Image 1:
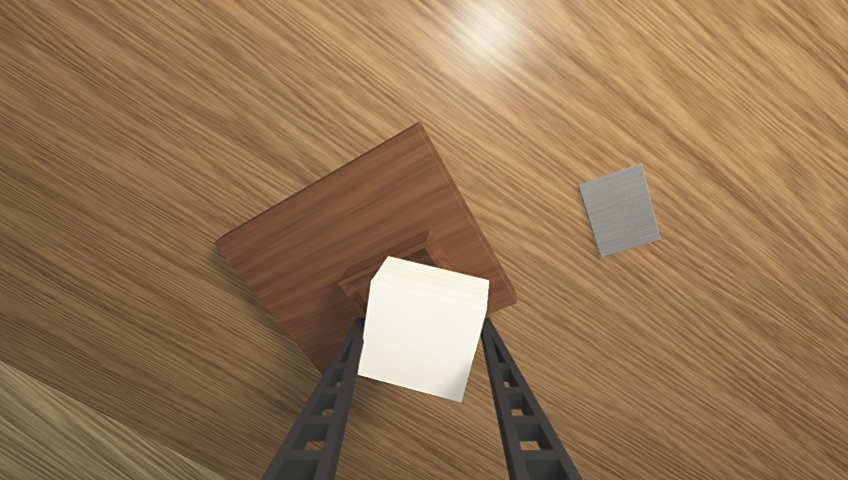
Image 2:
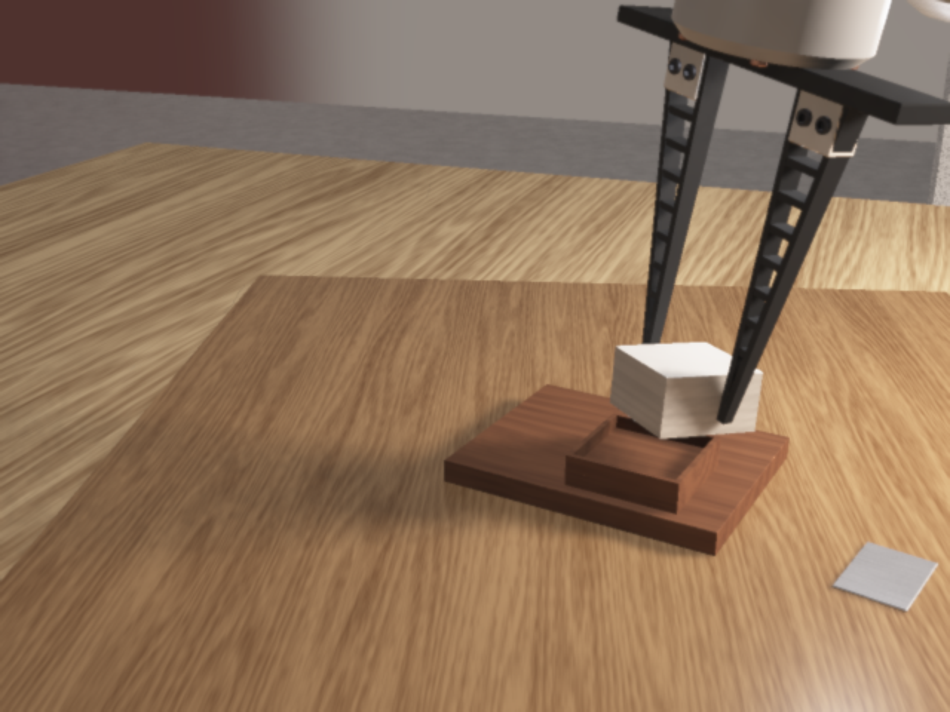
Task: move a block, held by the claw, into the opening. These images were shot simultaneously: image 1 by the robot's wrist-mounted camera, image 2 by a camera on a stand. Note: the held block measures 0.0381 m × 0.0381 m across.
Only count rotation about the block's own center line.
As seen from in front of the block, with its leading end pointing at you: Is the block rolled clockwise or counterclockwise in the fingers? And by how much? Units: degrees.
10.2 degrees counterclockwise
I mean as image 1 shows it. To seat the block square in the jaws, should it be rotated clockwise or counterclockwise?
counterclockwise
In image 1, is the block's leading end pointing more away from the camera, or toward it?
away
